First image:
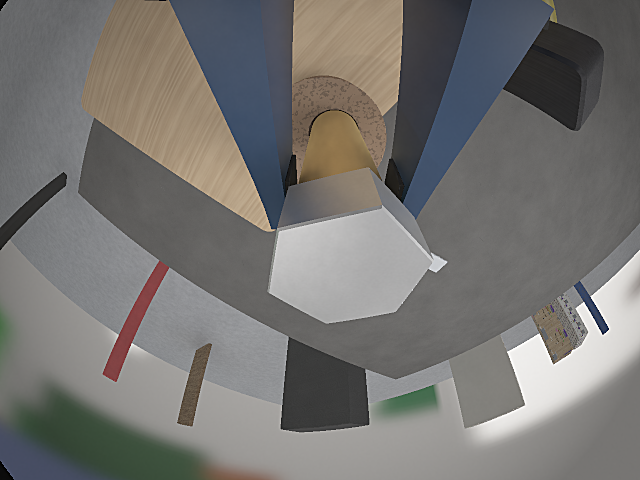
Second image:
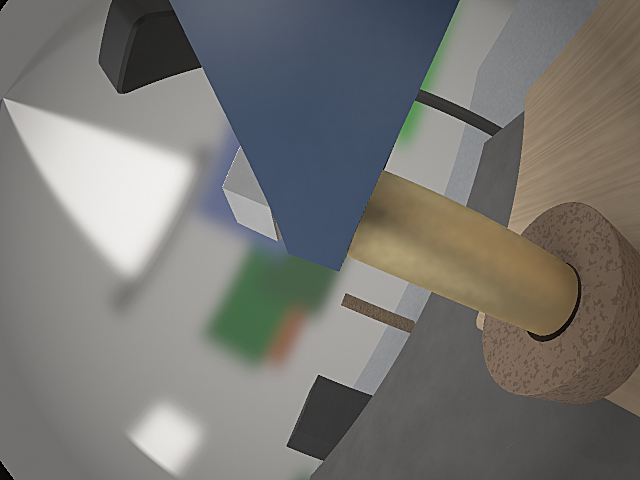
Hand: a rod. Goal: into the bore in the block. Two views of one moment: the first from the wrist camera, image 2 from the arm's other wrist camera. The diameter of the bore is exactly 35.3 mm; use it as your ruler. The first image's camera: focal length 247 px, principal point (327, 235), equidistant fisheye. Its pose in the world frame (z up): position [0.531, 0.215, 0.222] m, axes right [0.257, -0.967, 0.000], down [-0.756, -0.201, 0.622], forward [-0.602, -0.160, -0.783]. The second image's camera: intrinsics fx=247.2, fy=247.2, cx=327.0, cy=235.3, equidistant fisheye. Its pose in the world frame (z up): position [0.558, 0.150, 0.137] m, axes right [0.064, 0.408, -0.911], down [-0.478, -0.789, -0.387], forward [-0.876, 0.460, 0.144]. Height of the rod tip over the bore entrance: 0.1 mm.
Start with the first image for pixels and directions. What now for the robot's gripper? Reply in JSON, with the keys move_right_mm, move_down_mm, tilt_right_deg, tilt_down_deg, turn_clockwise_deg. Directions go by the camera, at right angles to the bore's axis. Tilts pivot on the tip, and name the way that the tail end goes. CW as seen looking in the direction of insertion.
{"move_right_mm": -0.3, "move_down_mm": 1.4, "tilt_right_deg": 0, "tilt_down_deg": 0, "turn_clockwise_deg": 0}
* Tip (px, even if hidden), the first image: (334, 131)
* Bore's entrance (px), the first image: (333, 133)
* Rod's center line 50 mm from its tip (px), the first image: (336, 155)
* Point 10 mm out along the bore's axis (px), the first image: (334, 137)
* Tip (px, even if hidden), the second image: (552, 299)
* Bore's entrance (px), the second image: (550, 301)
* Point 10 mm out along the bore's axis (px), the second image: (537, 294)
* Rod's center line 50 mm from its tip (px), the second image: (465, 256)
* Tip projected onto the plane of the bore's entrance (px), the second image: (553, 299)
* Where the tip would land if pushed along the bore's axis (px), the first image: (334, 131)
